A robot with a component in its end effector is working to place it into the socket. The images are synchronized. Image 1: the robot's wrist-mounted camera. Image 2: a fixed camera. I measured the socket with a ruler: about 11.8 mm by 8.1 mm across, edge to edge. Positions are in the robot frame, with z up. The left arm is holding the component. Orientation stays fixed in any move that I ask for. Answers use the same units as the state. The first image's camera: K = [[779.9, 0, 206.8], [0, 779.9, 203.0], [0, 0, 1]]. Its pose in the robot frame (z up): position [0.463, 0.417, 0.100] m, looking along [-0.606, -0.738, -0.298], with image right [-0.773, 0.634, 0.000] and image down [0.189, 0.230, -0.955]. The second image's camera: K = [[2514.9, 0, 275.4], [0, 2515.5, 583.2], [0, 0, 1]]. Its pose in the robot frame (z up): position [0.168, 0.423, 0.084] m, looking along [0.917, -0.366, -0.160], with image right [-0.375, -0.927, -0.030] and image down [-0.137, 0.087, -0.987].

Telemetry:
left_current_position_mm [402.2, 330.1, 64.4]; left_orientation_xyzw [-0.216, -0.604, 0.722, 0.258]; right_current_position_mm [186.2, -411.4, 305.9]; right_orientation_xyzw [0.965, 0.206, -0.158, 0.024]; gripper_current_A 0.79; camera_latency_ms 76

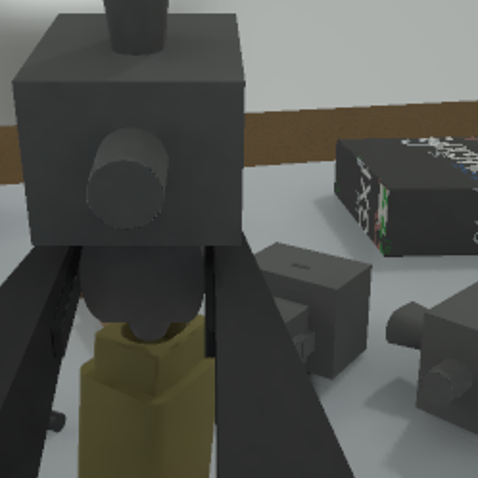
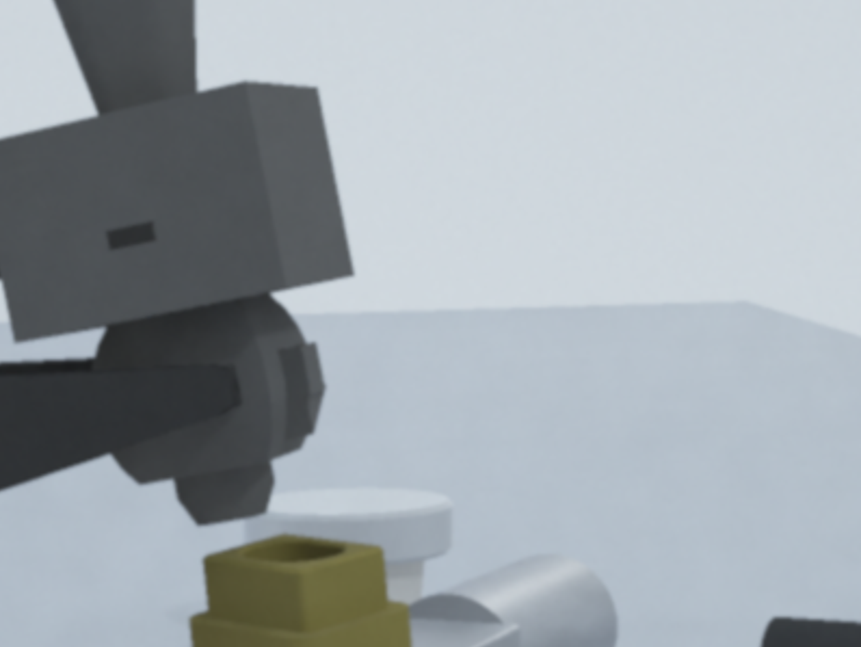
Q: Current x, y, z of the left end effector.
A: [402.2, 330.1, 64.4]
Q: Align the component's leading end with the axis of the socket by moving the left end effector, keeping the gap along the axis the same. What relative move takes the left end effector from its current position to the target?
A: [-4.2, -4.5, 0.3]
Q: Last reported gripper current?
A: 0.79 A
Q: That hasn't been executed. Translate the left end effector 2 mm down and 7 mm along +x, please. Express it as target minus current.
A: [7.0, 0.0, -2.0]
